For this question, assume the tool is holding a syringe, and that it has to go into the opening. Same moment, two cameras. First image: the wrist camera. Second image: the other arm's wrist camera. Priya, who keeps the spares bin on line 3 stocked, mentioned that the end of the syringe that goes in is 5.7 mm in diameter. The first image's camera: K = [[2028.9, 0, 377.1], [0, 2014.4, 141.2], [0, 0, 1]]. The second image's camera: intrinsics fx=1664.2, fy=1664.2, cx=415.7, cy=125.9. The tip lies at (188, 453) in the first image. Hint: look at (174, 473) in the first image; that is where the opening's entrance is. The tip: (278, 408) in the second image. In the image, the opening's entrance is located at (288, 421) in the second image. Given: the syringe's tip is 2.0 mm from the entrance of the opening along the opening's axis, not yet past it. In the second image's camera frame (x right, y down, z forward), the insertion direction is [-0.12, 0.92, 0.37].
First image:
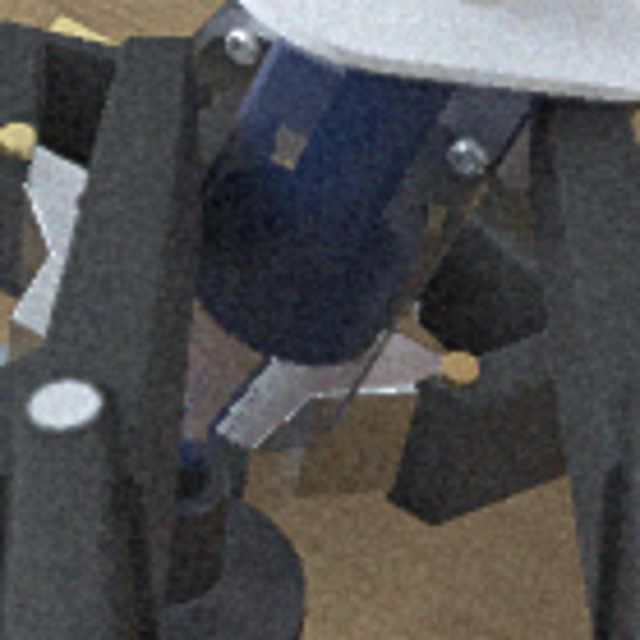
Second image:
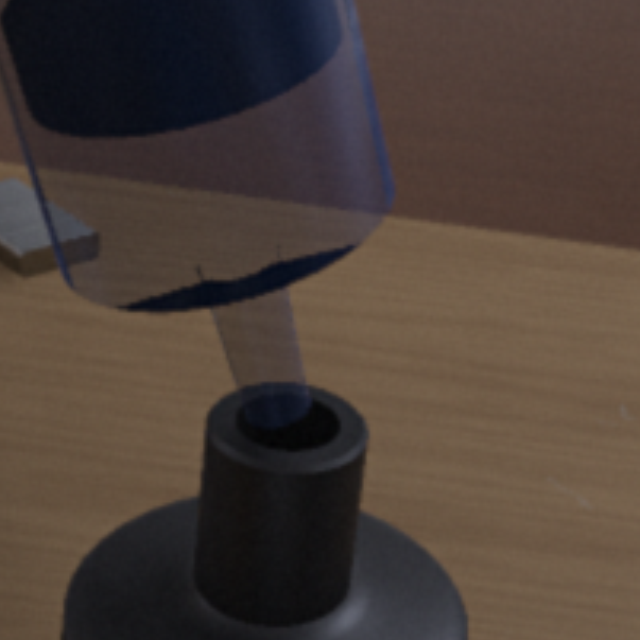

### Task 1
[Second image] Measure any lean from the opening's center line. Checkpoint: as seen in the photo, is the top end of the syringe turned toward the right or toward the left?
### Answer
left
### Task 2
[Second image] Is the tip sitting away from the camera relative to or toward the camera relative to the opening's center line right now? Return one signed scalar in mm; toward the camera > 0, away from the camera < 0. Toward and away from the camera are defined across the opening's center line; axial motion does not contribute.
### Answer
1.5
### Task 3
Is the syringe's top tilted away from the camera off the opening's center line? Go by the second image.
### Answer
No
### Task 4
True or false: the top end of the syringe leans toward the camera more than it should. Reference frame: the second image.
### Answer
True
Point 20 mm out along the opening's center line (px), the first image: (184, 328)
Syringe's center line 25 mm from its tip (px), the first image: (277, 297)
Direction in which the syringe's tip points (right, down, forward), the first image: [-0.40, 0.70, 0.59]
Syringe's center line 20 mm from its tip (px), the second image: (211, 160)
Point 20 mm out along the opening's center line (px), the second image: (314, 169)
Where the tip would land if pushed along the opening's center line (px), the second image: (276, 432)
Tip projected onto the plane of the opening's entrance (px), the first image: (187, 467)
